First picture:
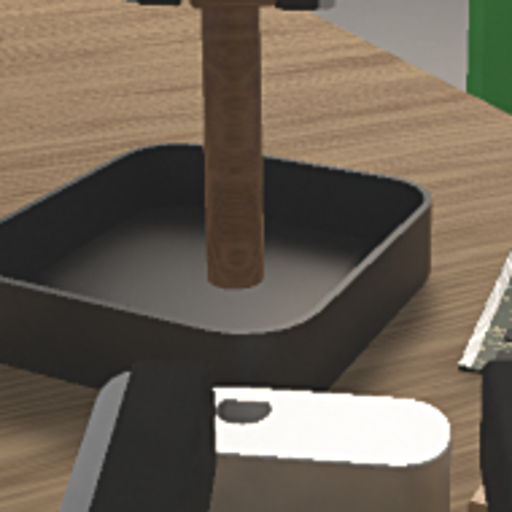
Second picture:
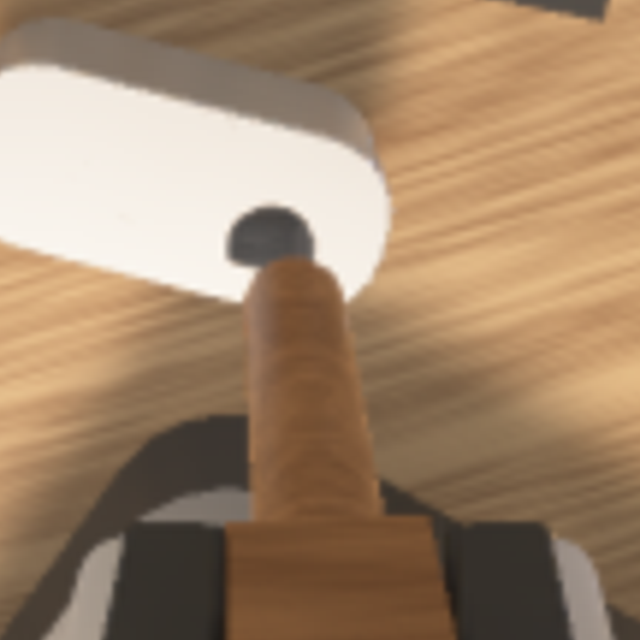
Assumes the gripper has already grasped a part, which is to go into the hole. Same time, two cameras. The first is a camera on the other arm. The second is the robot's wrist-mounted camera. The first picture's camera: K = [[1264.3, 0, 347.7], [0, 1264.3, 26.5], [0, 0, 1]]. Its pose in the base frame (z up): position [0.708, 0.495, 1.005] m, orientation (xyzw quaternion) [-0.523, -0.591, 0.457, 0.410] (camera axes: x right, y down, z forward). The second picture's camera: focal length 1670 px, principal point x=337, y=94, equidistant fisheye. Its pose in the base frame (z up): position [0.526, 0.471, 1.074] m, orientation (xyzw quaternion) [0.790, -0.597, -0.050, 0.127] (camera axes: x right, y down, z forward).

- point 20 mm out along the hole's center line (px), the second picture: x=276, y=299
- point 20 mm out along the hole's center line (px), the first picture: x=242, y=331
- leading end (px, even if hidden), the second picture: x=294, y=302
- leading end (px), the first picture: x=235, y=279
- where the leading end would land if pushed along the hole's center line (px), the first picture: x=238, y=423
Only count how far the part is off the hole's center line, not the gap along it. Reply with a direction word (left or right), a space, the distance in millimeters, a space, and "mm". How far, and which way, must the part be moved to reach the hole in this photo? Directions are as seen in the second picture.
left 2.3 mm
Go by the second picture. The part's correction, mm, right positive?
-2.3 mm
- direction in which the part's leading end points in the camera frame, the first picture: [0.00, 0.98, 0.20]
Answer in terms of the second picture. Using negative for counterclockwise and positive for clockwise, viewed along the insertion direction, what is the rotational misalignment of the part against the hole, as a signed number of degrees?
-16°
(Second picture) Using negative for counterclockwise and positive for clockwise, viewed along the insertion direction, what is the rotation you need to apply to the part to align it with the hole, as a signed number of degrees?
+16°
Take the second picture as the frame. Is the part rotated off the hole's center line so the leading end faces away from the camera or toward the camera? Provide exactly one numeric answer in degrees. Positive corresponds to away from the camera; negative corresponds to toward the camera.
-3
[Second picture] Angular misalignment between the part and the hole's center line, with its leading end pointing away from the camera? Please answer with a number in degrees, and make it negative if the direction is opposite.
-3
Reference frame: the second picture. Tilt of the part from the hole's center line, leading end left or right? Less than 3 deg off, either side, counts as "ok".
ok
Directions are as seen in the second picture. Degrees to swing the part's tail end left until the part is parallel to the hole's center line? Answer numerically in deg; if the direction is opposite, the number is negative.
0
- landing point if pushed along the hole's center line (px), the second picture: x=282, y=208
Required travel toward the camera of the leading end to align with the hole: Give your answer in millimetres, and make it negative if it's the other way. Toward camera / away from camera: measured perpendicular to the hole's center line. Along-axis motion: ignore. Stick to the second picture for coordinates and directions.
-5.9
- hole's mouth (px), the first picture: x=243, y=409
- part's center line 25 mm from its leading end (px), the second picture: x=304, y=397
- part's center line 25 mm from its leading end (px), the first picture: x=233, y=171
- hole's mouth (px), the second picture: x=270, y=247
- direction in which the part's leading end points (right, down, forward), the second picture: [-0.07, -0.31, 0.95]
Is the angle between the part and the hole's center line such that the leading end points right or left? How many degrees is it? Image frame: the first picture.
0 deg
